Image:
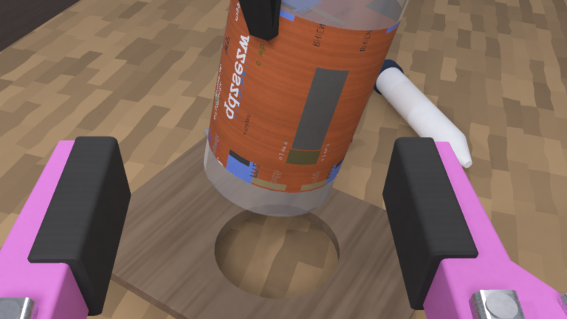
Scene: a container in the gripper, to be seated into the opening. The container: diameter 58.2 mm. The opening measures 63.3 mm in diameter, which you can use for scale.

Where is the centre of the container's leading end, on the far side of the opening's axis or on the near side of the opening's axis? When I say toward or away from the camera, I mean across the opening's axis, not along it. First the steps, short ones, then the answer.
Lower end at (268, 172), opening at (277, 247)
Gap along the axis ≈ 46.2 mm
Pushed straight in, it lands at (266, 241)
Its miss has a component of 5.0 px to the far side
Scale that way ≈ 1.47 px/mm
Offset = 5.0 / 1.47 = 3.4 mm
Final answer: far side
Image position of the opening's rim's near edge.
(275, 298)
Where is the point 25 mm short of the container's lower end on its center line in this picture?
(280, 127)
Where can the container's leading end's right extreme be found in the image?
(325, 183)
